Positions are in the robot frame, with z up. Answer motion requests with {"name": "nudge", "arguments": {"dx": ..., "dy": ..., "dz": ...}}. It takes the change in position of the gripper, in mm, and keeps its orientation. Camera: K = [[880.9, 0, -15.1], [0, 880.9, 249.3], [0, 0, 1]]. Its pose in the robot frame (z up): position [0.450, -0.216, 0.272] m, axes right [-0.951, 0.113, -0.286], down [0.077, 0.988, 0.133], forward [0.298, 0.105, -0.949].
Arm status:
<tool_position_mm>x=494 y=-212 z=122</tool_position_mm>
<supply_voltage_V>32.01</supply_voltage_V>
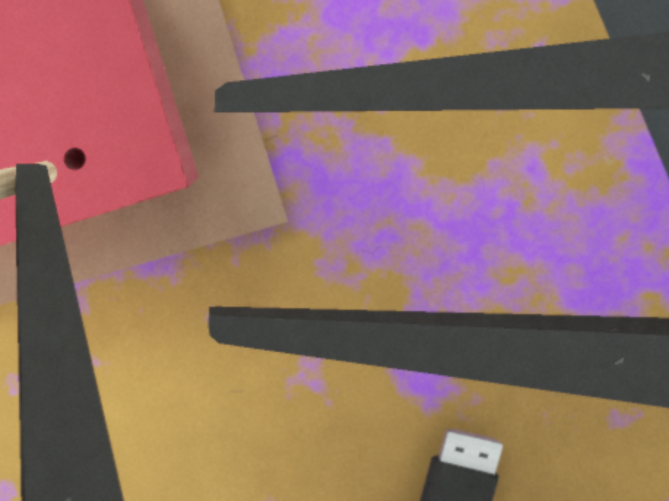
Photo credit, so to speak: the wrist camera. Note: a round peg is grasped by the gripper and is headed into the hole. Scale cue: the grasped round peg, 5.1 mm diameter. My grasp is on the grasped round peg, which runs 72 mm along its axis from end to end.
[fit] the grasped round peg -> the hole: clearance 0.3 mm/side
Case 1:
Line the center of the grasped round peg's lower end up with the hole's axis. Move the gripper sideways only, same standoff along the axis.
{"name": "nudge", "arguments": {"dx": -2, "dy": -2, "dz": 0}}
